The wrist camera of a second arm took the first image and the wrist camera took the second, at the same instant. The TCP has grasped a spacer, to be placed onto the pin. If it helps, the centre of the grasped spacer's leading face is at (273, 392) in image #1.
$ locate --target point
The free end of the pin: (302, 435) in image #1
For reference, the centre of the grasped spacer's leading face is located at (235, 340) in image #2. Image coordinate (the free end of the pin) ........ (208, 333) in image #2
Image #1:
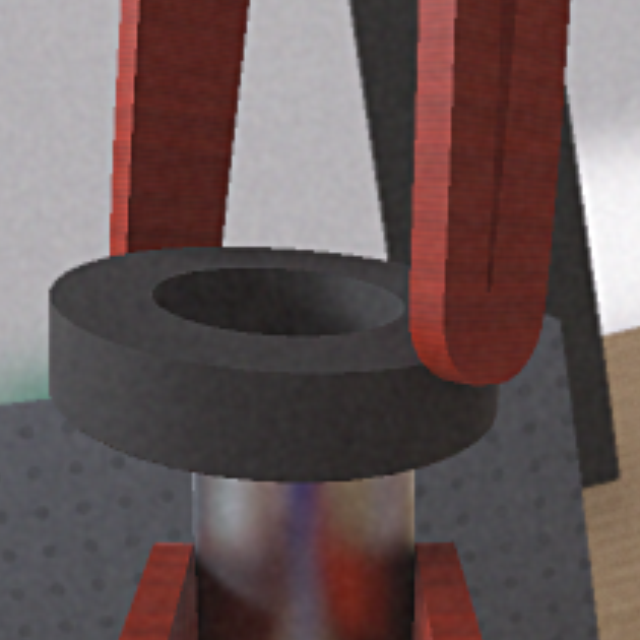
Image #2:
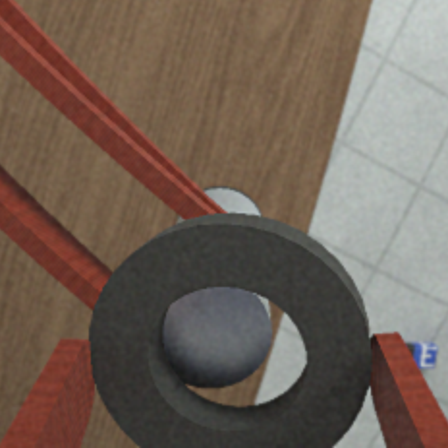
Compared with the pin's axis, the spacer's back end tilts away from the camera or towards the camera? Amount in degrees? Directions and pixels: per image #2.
1 degree towards
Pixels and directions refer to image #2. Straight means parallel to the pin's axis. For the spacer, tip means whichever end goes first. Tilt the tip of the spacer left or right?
Left
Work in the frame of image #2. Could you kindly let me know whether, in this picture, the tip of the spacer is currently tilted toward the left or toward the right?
The tip is tilted toward the right.
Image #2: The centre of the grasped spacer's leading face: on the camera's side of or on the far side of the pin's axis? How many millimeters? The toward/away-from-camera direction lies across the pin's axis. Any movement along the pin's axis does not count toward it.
0 mm
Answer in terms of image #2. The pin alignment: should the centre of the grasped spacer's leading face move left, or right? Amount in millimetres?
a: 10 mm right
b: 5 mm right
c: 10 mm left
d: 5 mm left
d
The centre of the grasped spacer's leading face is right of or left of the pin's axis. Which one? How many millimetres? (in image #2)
5 mm right
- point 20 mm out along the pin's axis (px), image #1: (300, 237)
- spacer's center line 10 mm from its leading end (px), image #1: (278, 299)
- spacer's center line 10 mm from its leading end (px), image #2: (226, 361)
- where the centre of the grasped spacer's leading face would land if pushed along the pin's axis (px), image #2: (235, 333)
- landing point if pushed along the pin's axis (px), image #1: (273, 427)
